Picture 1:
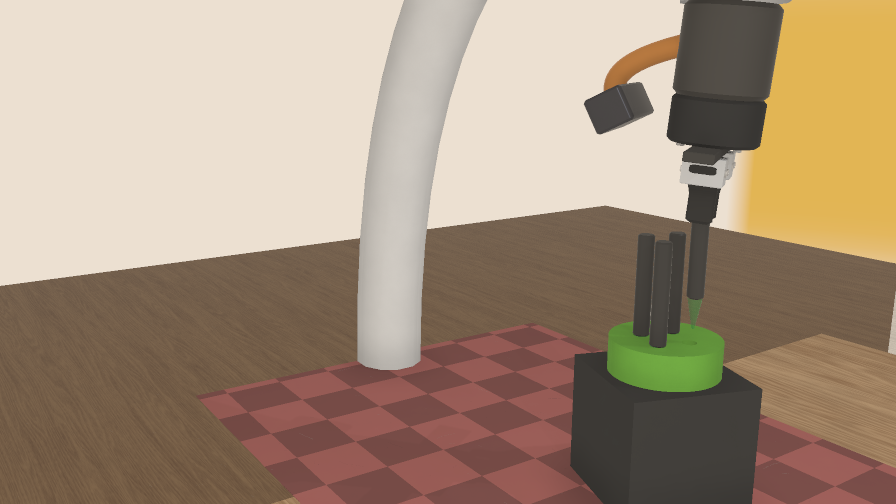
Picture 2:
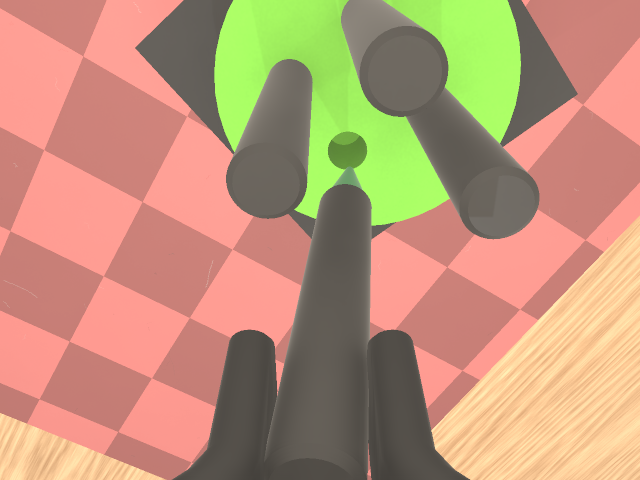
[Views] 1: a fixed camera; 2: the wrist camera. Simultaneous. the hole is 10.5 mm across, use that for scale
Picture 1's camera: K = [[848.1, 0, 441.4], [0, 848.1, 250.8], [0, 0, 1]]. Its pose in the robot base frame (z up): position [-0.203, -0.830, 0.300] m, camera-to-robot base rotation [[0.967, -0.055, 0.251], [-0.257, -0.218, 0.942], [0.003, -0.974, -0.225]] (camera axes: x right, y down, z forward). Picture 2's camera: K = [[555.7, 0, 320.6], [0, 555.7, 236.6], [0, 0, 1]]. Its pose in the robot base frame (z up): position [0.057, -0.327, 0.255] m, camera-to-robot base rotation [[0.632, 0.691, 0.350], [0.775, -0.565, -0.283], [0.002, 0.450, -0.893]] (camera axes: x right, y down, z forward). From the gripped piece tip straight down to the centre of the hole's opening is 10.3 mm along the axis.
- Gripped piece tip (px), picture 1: (692, 328)
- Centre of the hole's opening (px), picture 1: (689, 342)
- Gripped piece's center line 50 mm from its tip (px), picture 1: (698, 257)
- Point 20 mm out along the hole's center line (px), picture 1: (691, 314)
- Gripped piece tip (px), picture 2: (349, 170)
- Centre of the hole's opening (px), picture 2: (347, 150)
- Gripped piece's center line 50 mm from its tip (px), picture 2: (337, 273)
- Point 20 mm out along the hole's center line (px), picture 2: (351, 177)
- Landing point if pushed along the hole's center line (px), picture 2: (347, 156)
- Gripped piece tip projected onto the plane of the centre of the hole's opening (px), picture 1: (691, 342)
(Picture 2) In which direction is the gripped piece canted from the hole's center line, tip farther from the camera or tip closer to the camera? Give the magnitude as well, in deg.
0°
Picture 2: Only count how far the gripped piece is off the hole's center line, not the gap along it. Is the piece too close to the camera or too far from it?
Too far
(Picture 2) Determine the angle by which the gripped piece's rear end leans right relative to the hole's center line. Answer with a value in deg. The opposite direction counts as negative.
-5
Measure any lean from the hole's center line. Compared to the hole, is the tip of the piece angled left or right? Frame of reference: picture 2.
Right.
